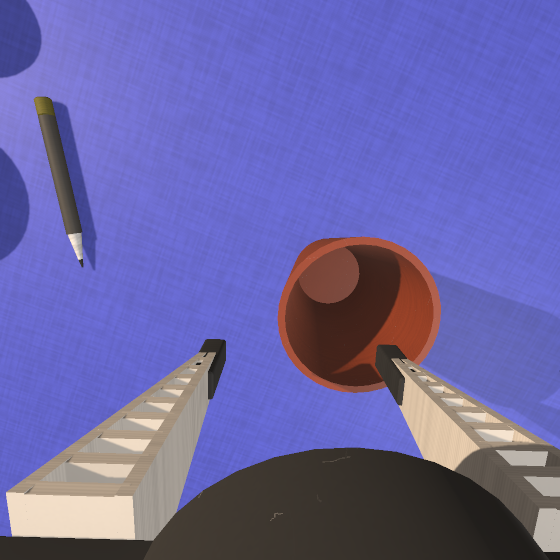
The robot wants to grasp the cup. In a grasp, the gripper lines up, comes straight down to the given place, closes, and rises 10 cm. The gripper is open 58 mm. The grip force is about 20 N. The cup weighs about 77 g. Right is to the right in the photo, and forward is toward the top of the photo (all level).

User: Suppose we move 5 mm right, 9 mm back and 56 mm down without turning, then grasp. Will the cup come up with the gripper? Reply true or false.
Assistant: true

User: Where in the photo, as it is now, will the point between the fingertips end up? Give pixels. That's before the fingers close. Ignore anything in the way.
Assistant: (304, 325)

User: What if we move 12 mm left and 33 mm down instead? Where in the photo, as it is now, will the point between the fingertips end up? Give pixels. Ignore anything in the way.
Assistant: (272, 324)

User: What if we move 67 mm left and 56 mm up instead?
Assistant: (30, 449)
